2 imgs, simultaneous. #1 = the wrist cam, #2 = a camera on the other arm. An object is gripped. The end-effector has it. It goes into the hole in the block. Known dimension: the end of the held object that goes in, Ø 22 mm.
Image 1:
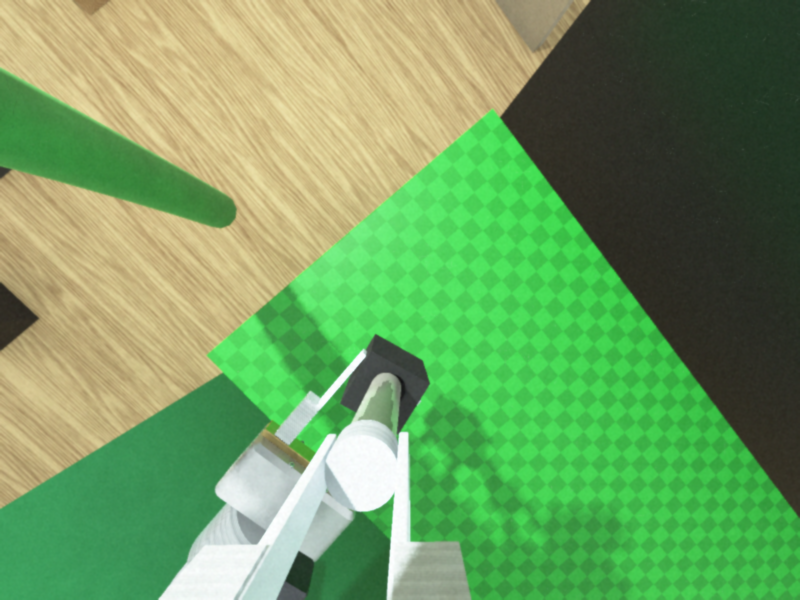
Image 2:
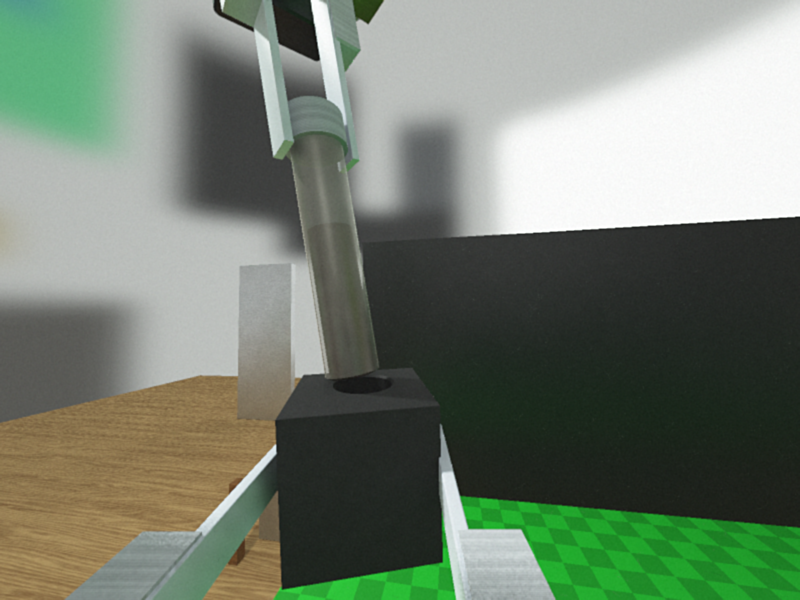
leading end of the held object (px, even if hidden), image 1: x=386, y=387
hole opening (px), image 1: x=390, y=389
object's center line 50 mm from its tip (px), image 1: x=378, y=412
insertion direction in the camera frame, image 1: [-0.03, -0.13, 0.99]
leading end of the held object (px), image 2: x=353, y=374
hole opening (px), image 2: x=363, y=383
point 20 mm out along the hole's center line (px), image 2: x=362, y=334
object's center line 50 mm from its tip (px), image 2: x=333, y=254
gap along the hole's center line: 3.7 mm
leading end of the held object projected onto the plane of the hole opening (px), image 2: x=353, y=383
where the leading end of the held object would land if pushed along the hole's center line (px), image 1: x=386, y=385

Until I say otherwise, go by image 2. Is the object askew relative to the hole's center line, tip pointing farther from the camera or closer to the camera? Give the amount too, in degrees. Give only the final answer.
closer, 6°

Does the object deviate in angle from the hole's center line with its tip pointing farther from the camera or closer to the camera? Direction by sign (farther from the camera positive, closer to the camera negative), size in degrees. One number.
-6

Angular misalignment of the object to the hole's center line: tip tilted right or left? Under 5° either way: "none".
right

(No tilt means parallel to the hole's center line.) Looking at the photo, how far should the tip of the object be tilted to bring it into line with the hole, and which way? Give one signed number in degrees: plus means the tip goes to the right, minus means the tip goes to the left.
-8°

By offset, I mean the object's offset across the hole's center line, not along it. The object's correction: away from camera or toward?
Toward the camera.

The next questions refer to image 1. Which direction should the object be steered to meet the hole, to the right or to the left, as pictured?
It should be steered to the right.

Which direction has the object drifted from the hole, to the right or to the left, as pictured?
It has drifted to the left.
